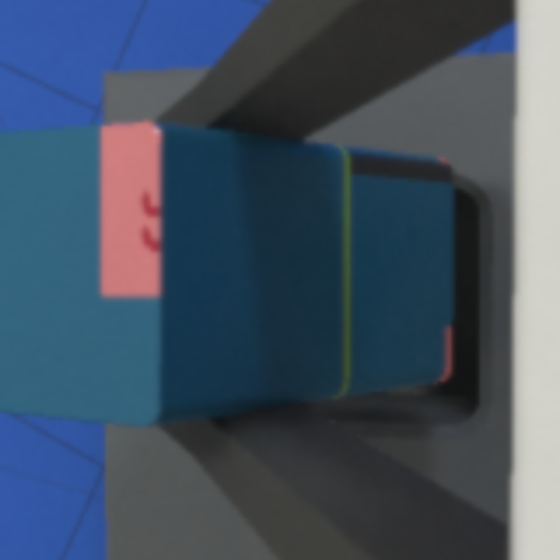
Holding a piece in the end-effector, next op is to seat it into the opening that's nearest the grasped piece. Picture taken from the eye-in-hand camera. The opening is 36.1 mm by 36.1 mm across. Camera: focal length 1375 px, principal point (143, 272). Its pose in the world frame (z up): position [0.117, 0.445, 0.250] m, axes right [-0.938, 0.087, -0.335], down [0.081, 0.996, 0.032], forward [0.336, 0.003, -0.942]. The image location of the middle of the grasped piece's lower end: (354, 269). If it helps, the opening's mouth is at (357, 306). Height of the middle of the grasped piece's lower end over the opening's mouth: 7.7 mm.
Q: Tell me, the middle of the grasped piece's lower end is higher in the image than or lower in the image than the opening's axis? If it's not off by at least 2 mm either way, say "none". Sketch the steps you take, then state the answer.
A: Tip at (354, 269), opening at (357, 306)
Gap along the axis ≈ 7.7 mm
Pushed straight in, it lands at (363, 267)
Its miss has a component of 38.4 px toward the top of the picture
Scale that way ≈ 6.55 px/mm
Offset = 38.4 / 6.55 = 5.9 mm
=> higher
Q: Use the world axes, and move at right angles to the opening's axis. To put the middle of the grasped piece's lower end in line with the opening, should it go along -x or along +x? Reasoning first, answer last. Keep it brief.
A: Move right ≈ -0.9 mm, along [-1.00, 0.09, 0.00]
Move toward the bottom of the picture ≈ 5.9 mm, along [0.09, 1.00, 0.00]
x: -0.9 × -1.0 + 5.9 × 0.09 = 1.4 mm
=> +x
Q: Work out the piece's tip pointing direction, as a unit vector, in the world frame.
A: [-0.33, 0.05, -0.94]
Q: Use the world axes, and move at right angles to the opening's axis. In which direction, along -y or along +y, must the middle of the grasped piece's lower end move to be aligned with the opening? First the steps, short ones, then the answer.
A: Move right ≈ -0.9 mm, along [-1.00, 0.09, 0.00]
Move toward the bottom of the picture ≈ 5.9 mm, along [0.09, 1.00, 0.00]
y: -0.9 × 0.09 + 5.9 × 1.0 = 5.8 mm
=> +y
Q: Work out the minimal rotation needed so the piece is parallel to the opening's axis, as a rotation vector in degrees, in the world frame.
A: [-3, -19, 0]
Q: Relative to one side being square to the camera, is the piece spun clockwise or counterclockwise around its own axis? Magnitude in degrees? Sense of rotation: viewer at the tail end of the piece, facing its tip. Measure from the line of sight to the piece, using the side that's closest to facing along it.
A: 1° clockwise
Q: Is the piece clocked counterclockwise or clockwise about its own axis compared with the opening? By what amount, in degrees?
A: 0°
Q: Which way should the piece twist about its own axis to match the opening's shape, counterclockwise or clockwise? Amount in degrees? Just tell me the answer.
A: 0°
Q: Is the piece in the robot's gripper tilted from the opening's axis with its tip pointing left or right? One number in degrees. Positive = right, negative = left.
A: 19
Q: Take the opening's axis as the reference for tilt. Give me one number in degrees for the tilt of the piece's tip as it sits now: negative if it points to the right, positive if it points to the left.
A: -19°
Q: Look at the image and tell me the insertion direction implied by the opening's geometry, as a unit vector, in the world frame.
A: [0.00, 0.00, -1.00]
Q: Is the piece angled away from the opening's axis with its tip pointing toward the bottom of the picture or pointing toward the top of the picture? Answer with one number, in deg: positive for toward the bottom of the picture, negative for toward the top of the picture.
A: 1
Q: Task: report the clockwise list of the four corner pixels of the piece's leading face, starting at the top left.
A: (264, 165), (453, 156), (452, 383), (263, 371)
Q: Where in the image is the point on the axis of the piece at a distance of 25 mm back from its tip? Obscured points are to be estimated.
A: (258, 270)
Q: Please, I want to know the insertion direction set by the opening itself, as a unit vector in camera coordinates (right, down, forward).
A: [0.33, -0.03, 0.94]
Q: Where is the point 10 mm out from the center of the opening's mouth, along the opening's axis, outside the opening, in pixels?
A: (345, 309)
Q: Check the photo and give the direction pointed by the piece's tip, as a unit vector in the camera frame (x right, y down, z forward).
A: [0.63, -0.01, 0.78]
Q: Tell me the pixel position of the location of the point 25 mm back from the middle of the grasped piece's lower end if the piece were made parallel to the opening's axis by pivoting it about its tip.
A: (317, 274)
